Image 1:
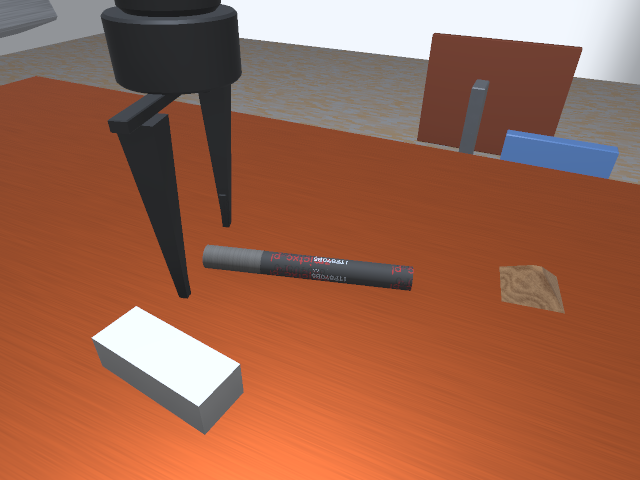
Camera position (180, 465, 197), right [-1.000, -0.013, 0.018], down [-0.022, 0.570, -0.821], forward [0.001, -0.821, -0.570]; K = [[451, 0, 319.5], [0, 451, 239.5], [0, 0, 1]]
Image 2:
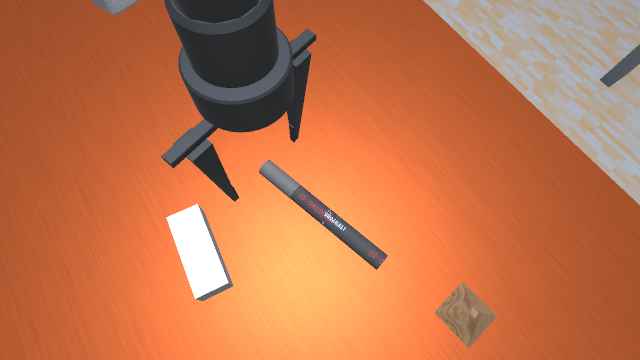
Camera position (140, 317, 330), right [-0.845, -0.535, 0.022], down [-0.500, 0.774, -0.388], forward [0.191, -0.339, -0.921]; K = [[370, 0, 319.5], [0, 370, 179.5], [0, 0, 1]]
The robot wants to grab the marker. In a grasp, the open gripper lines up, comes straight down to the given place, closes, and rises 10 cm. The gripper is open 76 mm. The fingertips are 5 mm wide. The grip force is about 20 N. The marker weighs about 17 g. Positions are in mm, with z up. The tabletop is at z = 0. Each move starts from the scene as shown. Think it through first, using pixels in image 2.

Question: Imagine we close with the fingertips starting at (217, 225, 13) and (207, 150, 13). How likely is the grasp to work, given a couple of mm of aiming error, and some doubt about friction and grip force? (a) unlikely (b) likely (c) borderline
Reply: Open fingertips: (294, 194) and (346, 139)
Their height above the table: 13 mm
Way in: a finger hits the marker at (292, 193).
Answer: a

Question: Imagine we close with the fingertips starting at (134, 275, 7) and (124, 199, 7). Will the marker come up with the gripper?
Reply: Open fingertips: (344, 294) and (397, 227)
Their height above the table: 7 mm
Way in: clear.
The fingers overlap it by 9 mm from their tips.
Width at the pads: 15 mm
Once gripped, the pads press on it head-on.
Weight: about 17 g
Center of mass: (320, 212), 62 mm horizontally from the middle of where it's gripped
The pads can hold that.
Answer: Yes.

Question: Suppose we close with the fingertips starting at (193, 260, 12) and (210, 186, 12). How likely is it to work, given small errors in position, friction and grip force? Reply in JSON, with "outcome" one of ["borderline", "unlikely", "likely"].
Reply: Open fingertips: (296, 240) and (324, 166)
Their height above the table: 12 mm
Way in: clear.
The fingers overlap it by 4 mm from their tips.
They meet a corner or a slope.
That's too steep for friction to hold.
Answer: {"outcome": "unlikely"}
